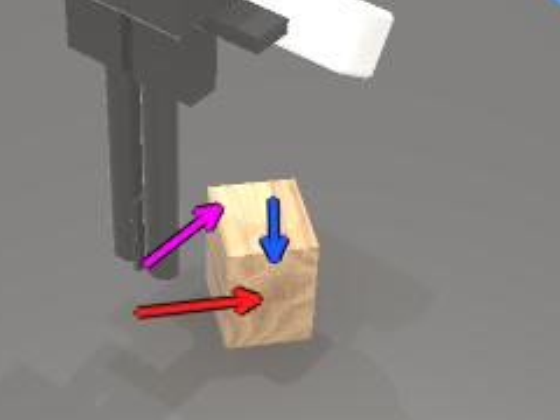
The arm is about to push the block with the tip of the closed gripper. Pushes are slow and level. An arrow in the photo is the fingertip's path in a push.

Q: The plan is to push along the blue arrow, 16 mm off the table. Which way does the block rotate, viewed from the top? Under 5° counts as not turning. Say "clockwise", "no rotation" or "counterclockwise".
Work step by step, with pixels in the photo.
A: The push goes from [273, 200] to [274, 258].
In the photo, it goes mostly down.
The center of mass is at [259, 263]. Projected to the push's height, it's at [259, 277].
The push's line passes right of the center of mass.
Pushing down, right of the center of mass, turns it clockwise.
Answer: clockwise
